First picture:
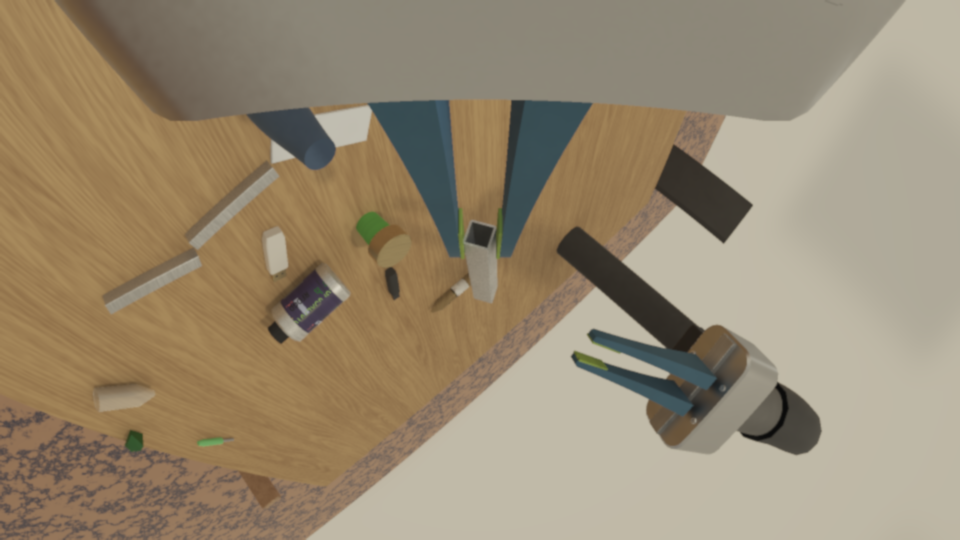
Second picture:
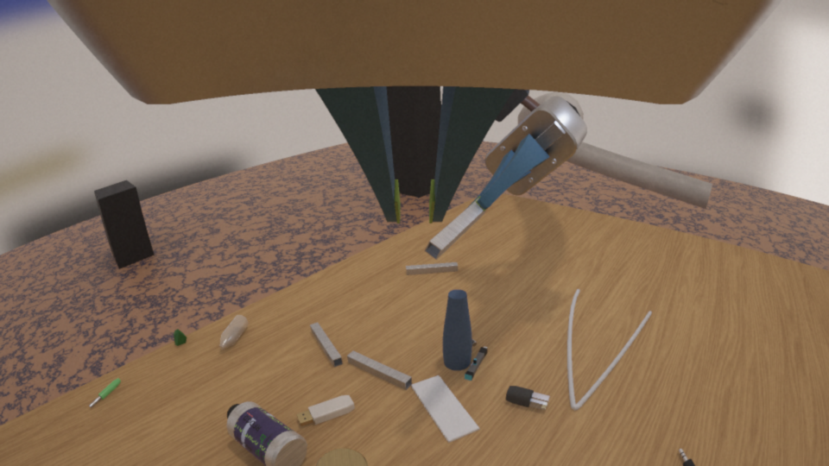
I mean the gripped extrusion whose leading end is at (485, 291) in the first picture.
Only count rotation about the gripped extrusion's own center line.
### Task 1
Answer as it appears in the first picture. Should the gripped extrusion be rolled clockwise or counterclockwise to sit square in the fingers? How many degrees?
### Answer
counterclockwise, 17°
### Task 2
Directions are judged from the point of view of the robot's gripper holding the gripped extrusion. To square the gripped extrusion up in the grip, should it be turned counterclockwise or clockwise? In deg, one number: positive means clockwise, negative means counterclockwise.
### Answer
-17
